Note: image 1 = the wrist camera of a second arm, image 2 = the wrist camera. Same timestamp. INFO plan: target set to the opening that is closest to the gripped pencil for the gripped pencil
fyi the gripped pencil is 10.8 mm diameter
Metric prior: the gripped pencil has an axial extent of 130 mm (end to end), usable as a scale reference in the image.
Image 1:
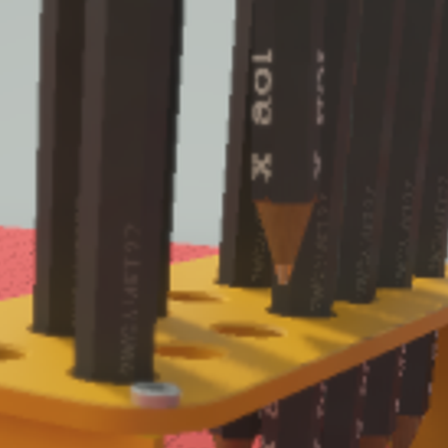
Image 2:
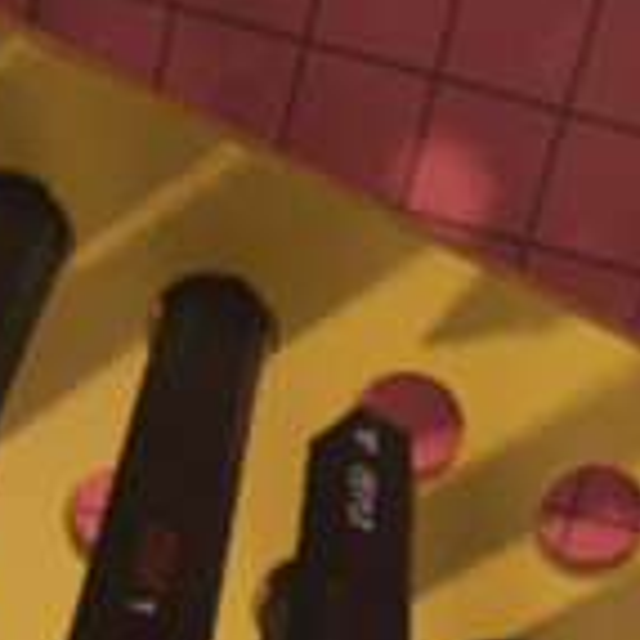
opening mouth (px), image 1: [248, 329]
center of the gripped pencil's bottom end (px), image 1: [283, 284]
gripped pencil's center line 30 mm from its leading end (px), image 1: [287, 90]
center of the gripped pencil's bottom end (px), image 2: [367, 404]
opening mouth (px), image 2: [406, 430]
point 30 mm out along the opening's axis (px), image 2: [403, 553]
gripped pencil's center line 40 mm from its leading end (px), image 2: [352, 604]
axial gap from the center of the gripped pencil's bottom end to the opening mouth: 7 mm
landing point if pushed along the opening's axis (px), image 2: [368, 379]
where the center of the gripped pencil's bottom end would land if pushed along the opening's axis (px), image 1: [279, 327]
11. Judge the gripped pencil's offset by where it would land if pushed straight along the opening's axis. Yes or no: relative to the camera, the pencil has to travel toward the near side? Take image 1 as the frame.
Yes
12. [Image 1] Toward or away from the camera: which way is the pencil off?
Away from the camera
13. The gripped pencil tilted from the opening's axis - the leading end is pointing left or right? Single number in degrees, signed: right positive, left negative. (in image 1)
+3.4
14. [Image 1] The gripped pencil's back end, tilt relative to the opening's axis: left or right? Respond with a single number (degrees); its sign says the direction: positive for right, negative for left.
-3.4
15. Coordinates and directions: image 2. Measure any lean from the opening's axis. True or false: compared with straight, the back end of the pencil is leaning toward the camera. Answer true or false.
false
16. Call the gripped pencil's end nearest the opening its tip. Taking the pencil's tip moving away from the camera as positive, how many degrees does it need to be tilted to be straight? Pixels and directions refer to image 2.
3.4°
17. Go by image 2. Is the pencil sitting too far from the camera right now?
No
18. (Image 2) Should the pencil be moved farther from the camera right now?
Yes
